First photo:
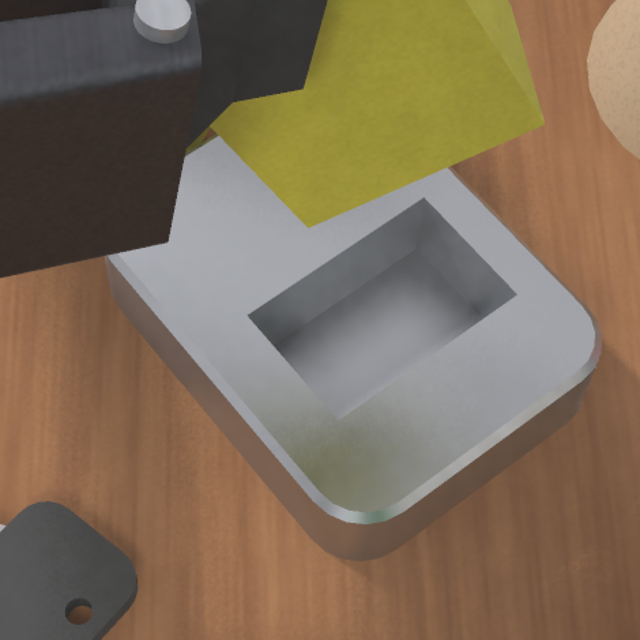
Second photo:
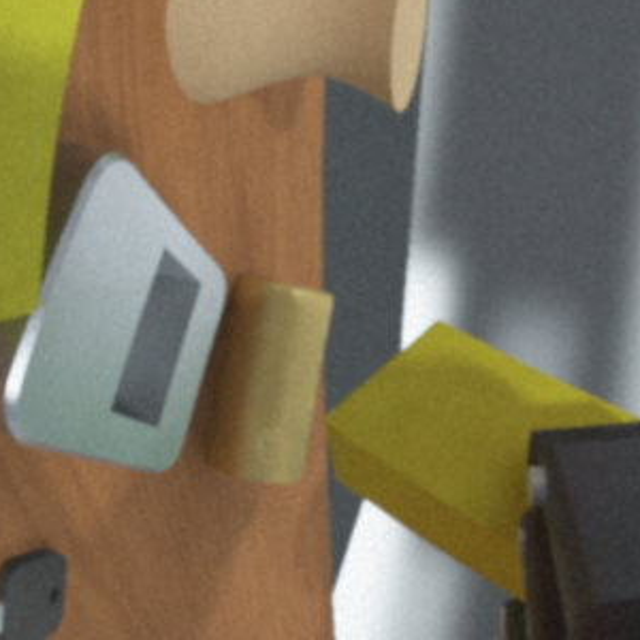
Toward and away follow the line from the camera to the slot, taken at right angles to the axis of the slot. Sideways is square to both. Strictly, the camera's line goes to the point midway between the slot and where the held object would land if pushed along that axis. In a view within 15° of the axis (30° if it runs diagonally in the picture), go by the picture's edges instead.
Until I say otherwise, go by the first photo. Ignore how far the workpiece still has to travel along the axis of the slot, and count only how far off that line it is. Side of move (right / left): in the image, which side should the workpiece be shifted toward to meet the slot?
Left
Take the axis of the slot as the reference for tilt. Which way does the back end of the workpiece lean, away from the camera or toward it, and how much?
Toward the camera, 4 degrees.
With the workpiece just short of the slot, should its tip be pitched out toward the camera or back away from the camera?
Out toward the camera
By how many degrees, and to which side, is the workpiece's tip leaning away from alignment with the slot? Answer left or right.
28 degrees, right
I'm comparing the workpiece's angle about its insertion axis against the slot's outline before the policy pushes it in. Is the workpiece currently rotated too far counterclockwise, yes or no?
No.
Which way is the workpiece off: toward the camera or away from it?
Toward the camera, 0.9 mm.
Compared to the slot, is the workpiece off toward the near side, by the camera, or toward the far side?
Toward the near side, 0.9 mm.
